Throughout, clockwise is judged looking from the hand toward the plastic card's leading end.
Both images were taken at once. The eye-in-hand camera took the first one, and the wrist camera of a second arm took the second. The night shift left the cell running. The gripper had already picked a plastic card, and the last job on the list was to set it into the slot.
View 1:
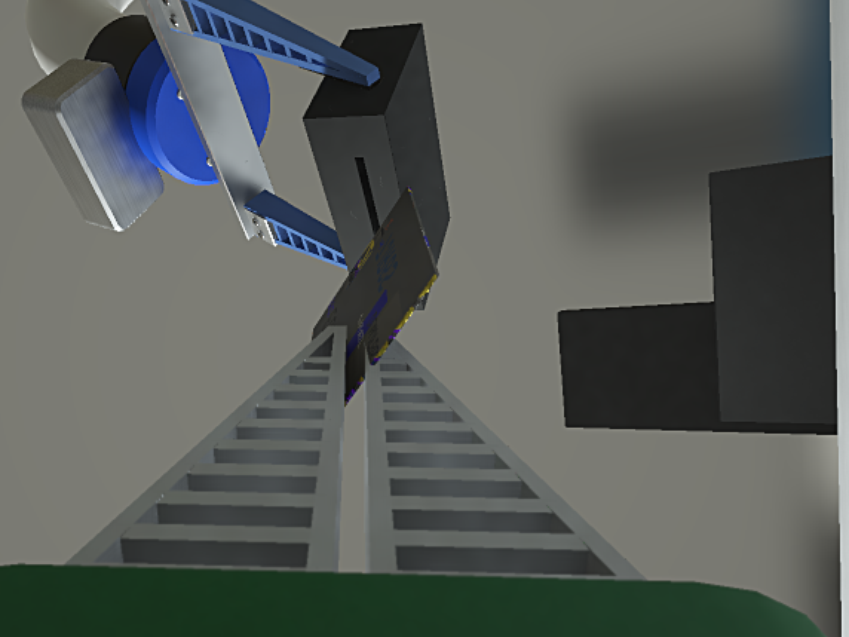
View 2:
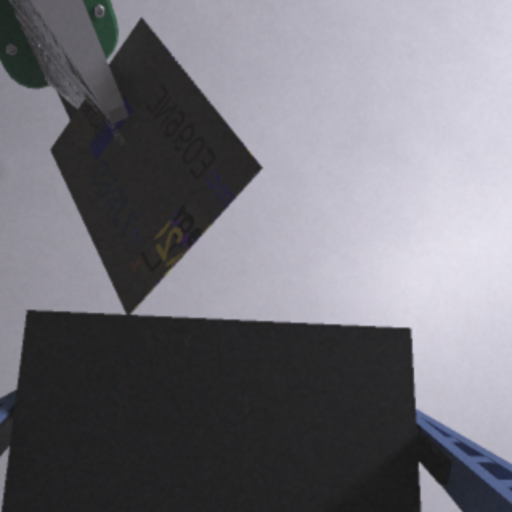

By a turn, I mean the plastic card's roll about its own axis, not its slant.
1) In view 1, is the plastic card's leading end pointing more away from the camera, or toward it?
away

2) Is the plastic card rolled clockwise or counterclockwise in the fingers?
clockwise

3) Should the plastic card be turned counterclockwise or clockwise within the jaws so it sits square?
counterclockwise

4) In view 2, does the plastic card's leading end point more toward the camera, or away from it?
toward
